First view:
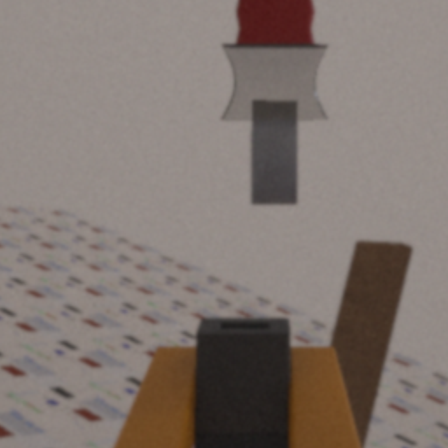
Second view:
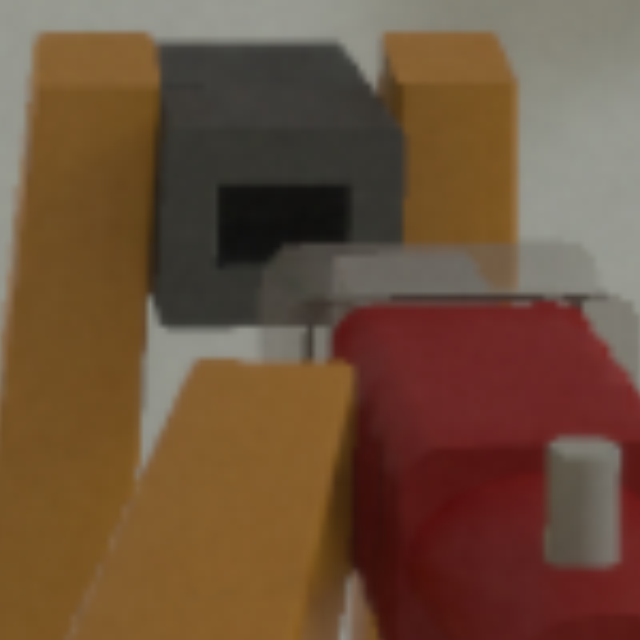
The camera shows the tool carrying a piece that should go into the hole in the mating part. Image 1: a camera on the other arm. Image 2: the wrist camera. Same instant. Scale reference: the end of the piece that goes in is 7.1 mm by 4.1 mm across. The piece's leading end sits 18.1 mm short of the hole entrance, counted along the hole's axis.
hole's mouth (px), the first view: (244, 325)
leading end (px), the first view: (274, 203)
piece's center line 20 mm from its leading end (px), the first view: (274, 73)
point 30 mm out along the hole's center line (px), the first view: (247, 125)
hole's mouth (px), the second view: (282, 226)
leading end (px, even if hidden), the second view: (397, 293)
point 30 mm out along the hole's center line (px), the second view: (339, 350)
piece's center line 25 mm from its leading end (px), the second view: (462, 414)
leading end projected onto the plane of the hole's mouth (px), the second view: (358, 224)
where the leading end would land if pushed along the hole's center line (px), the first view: (272, 325)
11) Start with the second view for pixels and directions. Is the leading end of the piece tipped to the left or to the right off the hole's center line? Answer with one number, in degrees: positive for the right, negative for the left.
0
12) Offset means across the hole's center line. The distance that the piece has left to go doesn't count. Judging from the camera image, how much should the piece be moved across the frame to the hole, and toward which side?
4 mm toward the left
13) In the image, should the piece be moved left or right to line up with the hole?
Left
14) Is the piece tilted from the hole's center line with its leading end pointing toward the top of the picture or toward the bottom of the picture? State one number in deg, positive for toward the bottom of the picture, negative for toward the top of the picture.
0
